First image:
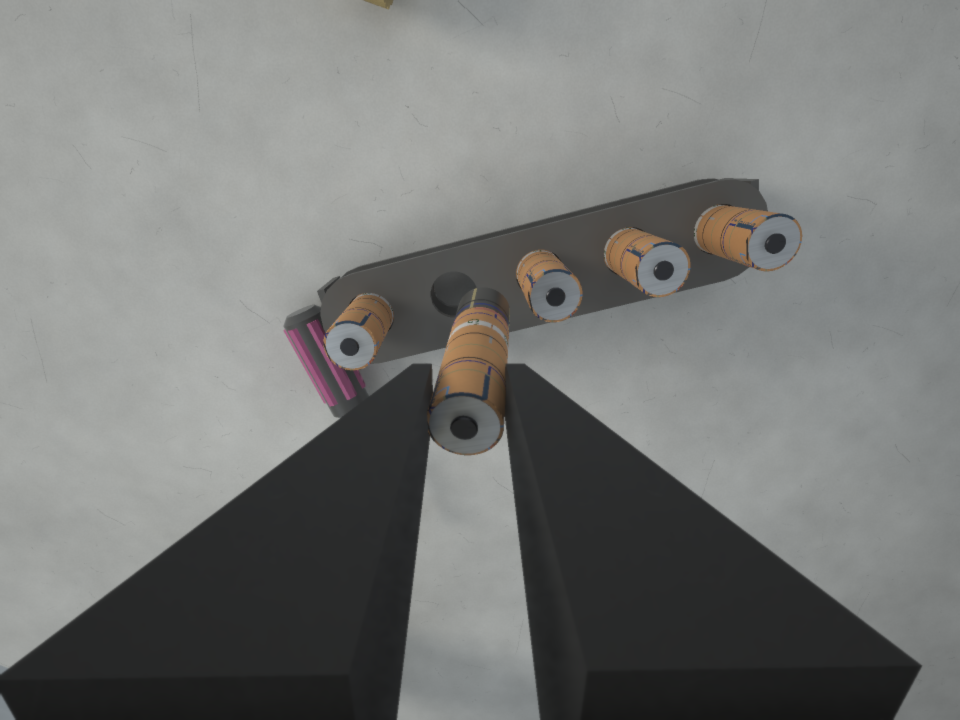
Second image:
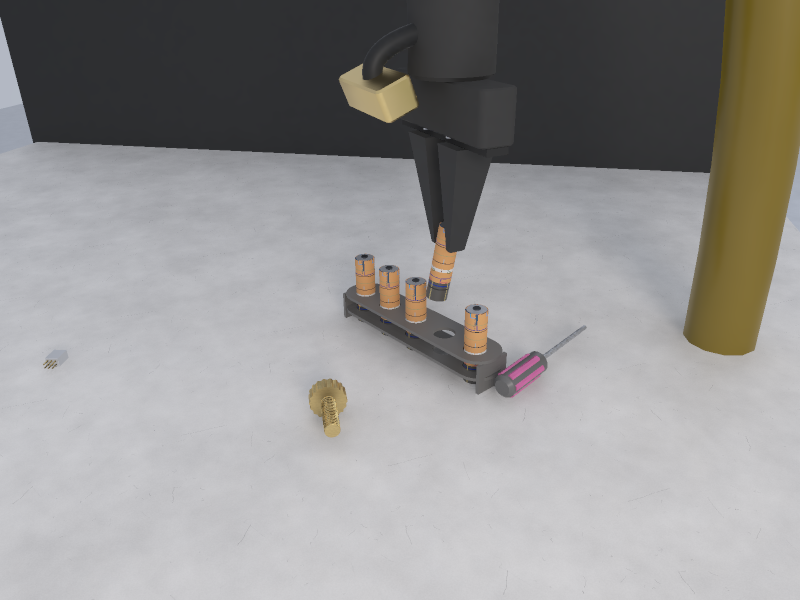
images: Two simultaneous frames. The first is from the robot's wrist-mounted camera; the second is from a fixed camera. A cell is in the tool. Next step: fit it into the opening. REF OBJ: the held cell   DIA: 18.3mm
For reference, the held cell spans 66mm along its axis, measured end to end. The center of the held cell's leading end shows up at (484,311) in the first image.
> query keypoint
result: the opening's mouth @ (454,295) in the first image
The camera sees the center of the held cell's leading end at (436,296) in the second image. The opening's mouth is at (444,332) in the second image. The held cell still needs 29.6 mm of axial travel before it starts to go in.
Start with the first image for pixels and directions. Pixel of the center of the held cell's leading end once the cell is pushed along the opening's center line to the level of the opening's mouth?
(481,291)

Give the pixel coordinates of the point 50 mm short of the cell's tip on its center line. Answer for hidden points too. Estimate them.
(470,390)

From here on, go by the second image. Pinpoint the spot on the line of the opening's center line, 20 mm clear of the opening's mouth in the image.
(444,311)

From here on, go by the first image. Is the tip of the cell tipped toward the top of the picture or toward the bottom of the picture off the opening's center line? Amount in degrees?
up, 8 degrees

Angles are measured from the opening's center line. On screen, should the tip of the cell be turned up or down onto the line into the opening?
down

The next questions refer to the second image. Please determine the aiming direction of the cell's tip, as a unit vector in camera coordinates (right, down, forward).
[-0.15, 0.87, 0.47]

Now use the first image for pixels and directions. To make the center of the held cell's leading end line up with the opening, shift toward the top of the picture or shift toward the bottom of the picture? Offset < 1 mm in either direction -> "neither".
down

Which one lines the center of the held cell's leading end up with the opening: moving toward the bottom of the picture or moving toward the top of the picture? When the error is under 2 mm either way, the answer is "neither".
neither

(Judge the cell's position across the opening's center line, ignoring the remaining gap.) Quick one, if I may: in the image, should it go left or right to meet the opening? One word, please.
left

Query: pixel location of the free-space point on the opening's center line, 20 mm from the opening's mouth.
(452,308)

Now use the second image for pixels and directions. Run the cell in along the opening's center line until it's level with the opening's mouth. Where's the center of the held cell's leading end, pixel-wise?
(436,327)

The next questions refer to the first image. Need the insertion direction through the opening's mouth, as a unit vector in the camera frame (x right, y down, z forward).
[-0.02, -0.38, 0.93]

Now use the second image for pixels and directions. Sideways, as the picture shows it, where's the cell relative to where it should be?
Too far left
